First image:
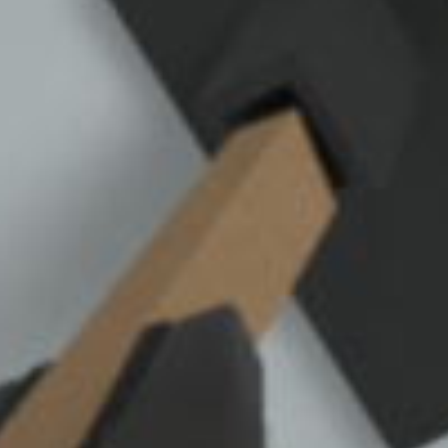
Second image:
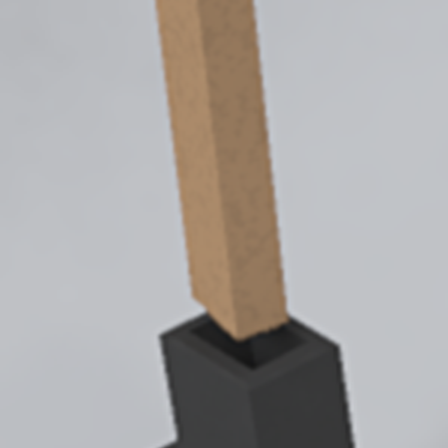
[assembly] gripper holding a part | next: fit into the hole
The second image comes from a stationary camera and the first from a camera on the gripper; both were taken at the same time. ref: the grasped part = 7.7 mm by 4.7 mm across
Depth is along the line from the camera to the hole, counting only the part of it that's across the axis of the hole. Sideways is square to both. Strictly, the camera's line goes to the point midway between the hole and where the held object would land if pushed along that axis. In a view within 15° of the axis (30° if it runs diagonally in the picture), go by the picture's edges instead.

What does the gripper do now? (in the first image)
Tilt the part's tail end 3° right, pivoting on its tip. Twist it 8° counterclockwise, as seen from its tail end. Shift the part 0.6 mm left. Then slide it straight in.

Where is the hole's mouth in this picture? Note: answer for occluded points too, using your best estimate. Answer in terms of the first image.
(286, 150)

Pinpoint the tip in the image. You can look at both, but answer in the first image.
(287, 167)

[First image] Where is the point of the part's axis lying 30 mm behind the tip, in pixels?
(196, 303)

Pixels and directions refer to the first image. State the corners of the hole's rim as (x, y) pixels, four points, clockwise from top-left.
(221, 118), (289, 81), (351, 183), (283, 219)

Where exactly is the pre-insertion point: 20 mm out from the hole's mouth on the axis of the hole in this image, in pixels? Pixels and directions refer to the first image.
(241, 241)

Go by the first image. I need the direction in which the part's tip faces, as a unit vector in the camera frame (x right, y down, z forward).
[0.06, -0.21, 0.98]

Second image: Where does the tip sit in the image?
(240, 313)

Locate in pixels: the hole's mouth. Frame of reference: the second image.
(248, 336)

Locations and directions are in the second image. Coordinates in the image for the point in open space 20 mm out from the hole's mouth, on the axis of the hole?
(215, 131)

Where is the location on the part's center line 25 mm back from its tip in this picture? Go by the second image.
(210, 56)

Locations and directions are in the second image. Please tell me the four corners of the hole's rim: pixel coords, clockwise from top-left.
(187, 330), (245, 302), (309, 341), (252, 370)

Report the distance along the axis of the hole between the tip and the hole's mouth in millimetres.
1.9 mm

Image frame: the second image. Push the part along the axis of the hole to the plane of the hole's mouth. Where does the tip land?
(243, 332)

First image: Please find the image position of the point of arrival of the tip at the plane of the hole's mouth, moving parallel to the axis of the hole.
(291, 159)

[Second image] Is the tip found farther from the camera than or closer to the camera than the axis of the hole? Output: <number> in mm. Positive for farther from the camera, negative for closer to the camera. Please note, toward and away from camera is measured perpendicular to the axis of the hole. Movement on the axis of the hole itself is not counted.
+0.6

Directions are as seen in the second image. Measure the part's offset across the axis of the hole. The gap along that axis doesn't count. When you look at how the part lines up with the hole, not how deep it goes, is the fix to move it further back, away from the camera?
No

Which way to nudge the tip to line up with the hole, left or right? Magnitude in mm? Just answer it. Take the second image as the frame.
right, 0.3 mm
